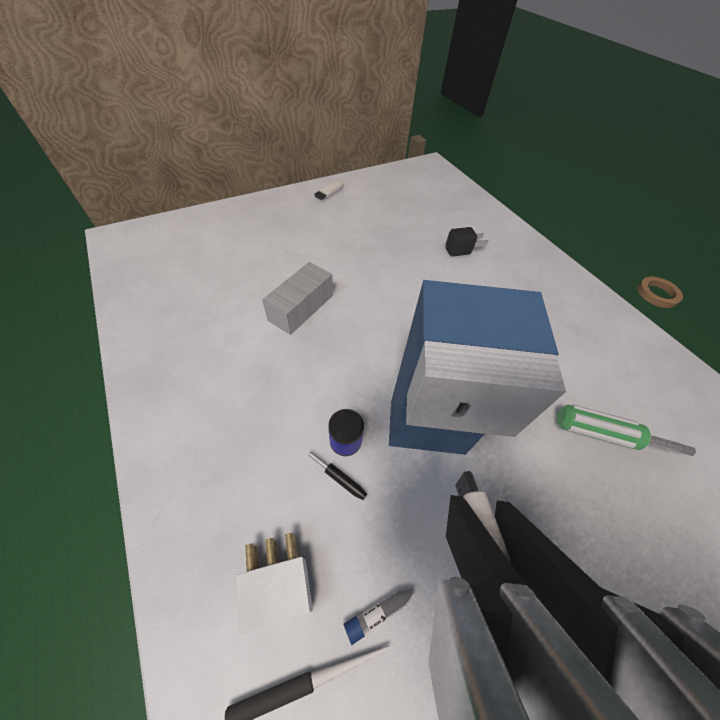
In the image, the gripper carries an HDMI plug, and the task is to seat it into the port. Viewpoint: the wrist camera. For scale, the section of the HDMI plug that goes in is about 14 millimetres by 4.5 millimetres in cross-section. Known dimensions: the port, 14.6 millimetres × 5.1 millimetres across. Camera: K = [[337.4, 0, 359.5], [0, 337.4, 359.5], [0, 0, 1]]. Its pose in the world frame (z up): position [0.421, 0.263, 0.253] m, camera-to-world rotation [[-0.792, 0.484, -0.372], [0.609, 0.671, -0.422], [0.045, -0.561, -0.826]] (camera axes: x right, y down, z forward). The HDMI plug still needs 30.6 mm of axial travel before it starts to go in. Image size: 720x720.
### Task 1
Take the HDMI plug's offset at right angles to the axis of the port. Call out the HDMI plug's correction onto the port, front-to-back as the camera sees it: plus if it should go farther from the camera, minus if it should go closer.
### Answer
-4.5 mm
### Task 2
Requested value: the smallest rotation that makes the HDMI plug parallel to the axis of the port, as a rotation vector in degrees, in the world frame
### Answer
[-6, 5, -12]
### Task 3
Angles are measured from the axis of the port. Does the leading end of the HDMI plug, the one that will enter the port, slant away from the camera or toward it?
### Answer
away
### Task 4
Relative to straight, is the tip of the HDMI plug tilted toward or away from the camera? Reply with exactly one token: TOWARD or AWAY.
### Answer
AWAY
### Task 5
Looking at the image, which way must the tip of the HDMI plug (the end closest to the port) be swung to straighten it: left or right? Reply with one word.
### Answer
right
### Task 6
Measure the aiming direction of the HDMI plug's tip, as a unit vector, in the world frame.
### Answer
[-0.51, -0.85, -0.14]
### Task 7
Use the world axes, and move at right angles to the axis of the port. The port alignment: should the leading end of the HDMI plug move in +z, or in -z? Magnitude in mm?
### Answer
+z, 4.6 mm
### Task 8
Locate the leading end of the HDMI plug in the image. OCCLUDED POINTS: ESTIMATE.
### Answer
[464, 477]
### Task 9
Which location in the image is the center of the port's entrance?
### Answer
[461, 410]
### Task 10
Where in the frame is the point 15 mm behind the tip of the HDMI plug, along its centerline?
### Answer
[475, 513]
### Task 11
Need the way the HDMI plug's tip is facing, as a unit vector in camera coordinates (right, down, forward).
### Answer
[-0.12, -0.74, 0.66]
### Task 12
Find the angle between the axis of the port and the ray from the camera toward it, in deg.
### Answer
63 deg
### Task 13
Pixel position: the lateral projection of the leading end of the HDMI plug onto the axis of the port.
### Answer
[466, 474]
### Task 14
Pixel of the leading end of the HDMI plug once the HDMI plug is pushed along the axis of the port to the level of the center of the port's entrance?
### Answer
[459, 414]
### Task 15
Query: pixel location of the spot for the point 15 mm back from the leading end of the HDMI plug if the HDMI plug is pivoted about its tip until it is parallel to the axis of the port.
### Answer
[466, 514]
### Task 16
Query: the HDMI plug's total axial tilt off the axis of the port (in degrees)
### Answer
15 deg
